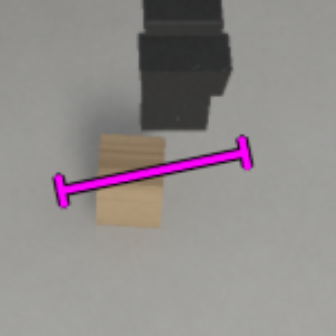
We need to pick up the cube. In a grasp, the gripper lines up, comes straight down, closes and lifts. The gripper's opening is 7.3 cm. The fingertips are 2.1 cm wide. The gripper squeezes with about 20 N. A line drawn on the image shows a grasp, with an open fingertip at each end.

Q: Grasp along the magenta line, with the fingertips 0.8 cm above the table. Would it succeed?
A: Yes
